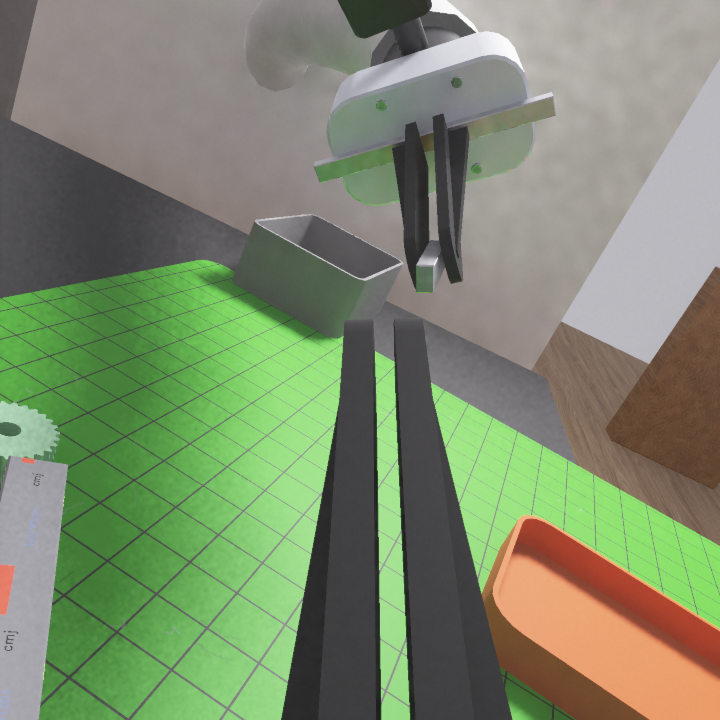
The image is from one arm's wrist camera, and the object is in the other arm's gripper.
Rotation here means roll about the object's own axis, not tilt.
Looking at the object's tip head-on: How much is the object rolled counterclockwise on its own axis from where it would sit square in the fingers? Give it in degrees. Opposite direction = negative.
-15
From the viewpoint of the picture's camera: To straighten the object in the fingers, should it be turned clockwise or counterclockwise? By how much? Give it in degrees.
15° counterclockwise
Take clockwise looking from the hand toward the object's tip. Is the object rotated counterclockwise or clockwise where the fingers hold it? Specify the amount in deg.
15° counterclockwise
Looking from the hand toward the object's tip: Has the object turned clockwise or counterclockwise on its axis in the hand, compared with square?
counterclockwise
